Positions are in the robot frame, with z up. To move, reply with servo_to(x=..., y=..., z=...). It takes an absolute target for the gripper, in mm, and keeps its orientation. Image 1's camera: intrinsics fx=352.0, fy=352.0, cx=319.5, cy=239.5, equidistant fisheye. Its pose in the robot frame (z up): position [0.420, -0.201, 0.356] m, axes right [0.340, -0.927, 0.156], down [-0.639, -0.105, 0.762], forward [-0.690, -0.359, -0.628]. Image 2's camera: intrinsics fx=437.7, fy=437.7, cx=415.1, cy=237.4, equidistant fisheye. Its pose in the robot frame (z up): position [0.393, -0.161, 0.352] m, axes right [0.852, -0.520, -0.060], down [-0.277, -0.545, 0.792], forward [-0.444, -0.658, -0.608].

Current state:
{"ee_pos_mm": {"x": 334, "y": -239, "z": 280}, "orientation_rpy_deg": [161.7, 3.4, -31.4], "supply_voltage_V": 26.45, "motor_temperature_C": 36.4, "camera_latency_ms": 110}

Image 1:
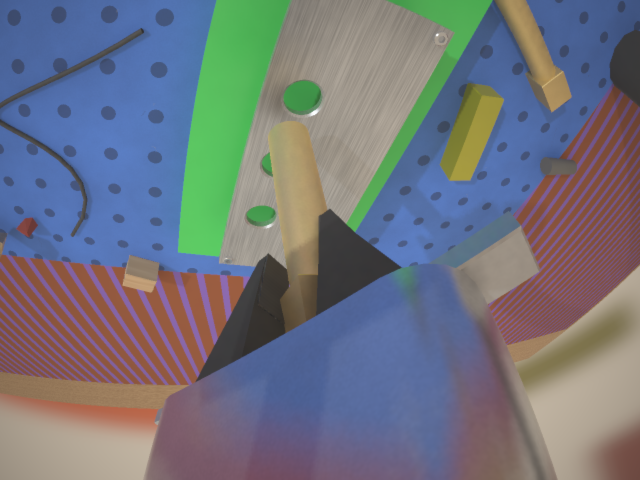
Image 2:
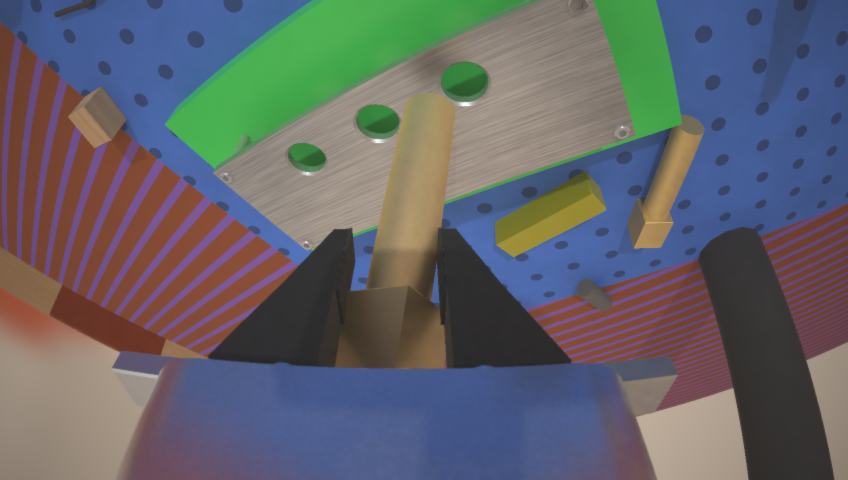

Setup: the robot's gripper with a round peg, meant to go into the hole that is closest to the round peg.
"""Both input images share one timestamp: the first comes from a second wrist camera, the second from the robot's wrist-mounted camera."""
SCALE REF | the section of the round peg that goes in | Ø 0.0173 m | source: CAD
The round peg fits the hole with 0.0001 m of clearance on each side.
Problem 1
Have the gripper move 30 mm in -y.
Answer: servo_to(x=334, y=-269, z=280)
